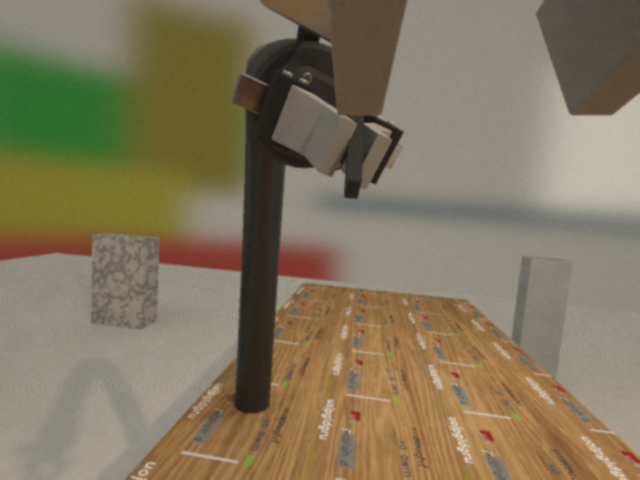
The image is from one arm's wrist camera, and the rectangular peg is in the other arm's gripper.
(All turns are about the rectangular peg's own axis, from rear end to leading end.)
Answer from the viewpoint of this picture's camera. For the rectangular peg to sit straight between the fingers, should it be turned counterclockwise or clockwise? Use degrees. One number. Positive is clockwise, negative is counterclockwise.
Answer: 27
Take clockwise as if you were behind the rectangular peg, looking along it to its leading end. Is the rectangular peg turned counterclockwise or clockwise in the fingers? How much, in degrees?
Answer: Clockwise, 27°
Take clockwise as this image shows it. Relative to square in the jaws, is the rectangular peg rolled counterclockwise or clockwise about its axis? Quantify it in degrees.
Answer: Counterclockwise, 27°
